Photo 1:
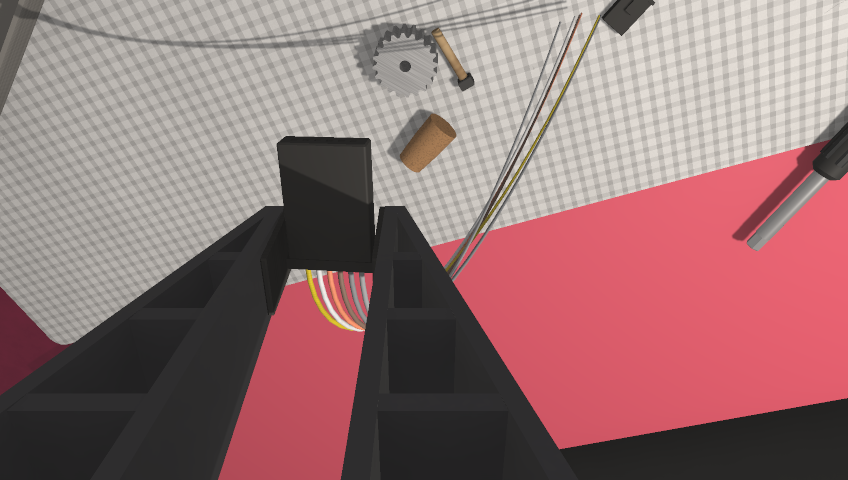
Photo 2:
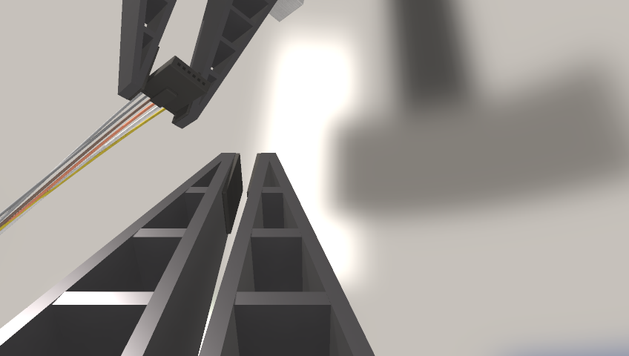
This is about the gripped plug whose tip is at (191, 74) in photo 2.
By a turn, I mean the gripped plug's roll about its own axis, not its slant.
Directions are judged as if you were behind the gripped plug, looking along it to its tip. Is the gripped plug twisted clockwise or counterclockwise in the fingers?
counterclockwise
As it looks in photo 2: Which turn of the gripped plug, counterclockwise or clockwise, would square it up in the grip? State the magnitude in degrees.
7.2 degrees counterclockwise
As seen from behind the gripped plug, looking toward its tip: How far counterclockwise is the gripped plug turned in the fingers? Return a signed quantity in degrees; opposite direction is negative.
7.2
